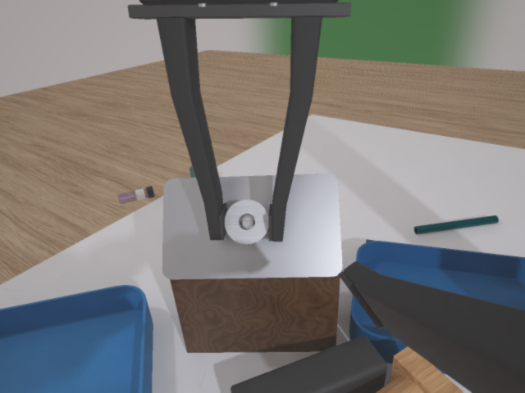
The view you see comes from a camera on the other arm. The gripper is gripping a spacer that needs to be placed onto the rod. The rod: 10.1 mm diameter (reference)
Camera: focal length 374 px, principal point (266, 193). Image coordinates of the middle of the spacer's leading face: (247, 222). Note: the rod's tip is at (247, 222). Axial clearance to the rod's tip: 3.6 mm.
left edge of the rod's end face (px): (242, 222)
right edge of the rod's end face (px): (253, 222)
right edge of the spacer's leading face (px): (269, 222)
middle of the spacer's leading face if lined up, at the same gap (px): (247, 222)
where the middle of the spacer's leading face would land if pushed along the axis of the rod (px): (248, 222)
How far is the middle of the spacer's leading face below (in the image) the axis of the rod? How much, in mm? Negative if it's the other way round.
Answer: 0
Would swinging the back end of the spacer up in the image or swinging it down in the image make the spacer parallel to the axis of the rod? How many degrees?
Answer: Unclear from this view: somewhere between 10 degrees up and 23 degrees down. I'd look again from closer, or from another side.
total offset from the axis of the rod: 0 mm
